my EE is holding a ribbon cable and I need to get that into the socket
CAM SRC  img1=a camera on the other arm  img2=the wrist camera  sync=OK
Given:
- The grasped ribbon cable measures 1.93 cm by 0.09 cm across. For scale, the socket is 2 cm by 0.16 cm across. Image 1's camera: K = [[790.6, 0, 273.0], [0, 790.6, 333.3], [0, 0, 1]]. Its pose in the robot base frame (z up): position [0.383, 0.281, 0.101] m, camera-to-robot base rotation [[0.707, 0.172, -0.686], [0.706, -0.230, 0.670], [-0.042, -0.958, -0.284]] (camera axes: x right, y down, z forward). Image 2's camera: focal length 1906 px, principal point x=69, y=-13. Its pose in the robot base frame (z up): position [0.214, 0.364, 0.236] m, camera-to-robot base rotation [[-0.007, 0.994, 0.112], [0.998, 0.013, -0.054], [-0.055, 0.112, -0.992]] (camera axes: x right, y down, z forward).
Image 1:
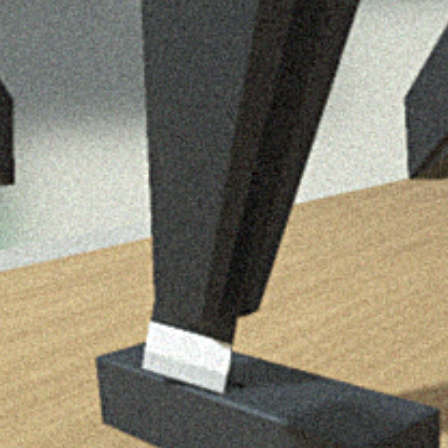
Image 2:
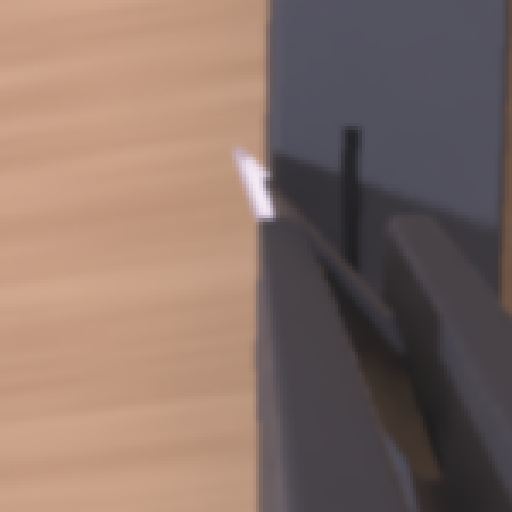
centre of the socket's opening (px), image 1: x=214, y=376
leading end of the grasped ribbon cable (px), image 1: x=182, y=379
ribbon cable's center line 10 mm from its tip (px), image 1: x=191, y=333
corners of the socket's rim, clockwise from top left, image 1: x=181, y=368, x=187, y=366, x=248, y=385, x=243, y=387
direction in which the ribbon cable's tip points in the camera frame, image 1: [-0.19, 0.96, 0.19]
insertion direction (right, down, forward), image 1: [0.04, 0.96, 0.28]
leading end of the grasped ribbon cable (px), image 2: x=266, y=232
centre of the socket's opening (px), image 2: x=351, y=226
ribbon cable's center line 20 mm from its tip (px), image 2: x=326, y=304
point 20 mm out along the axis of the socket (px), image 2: x=371, y=277
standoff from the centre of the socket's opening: 1.8 mm
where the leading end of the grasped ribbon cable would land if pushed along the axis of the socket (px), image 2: x=265, y=227
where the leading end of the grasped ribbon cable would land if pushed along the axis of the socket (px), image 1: x=183, y=388
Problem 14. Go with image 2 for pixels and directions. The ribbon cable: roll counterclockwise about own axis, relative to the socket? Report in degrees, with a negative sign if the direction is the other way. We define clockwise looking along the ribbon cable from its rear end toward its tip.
21
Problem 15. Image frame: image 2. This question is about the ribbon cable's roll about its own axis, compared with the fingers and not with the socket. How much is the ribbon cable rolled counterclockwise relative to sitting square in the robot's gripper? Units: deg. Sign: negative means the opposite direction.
20
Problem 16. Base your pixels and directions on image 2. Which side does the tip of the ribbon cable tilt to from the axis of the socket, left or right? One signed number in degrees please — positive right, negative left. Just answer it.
-13
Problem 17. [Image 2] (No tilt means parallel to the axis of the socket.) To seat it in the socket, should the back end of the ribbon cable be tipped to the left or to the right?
left
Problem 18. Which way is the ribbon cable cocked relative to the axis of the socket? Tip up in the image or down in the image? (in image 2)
up
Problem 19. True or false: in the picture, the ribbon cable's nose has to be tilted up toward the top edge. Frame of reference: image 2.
False
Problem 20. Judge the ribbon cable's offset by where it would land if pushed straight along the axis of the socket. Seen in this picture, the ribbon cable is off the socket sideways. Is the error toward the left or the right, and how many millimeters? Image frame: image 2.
Toward the left, 8.7 mm
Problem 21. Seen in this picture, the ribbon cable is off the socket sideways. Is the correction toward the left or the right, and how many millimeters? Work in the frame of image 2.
Toward the right, 8.7 mm
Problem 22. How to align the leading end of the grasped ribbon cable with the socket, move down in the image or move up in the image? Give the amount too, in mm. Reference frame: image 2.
0.3 mm up
